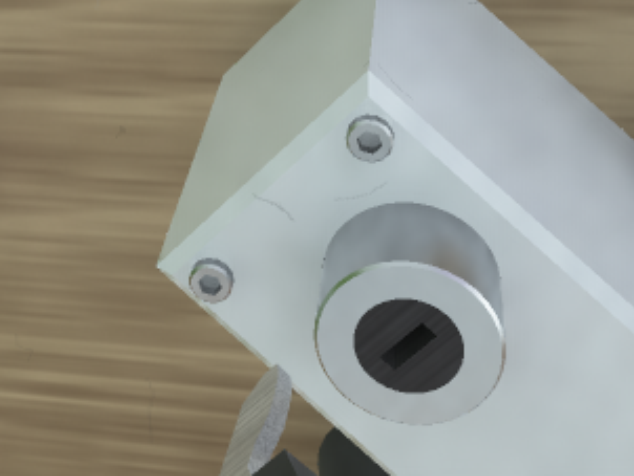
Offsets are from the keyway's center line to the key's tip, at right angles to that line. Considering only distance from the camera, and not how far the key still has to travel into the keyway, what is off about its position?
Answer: It is too close to the camera
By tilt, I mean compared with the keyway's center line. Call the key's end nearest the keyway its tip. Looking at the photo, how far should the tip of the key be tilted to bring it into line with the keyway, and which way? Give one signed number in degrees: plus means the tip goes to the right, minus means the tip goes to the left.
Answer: -3.1°
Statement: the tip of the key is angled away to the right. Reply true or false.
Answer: true
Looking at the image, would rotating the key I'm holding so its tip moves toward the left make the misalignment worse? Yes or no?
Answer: No
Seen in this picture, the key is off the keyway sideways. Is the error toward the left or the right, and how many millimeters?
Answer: Toward the left, 13.1 mm
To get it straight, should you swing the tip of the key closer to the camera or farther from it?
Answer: closer
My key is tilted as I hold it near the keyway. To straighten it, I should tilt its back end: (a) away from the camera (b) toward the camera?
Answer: a
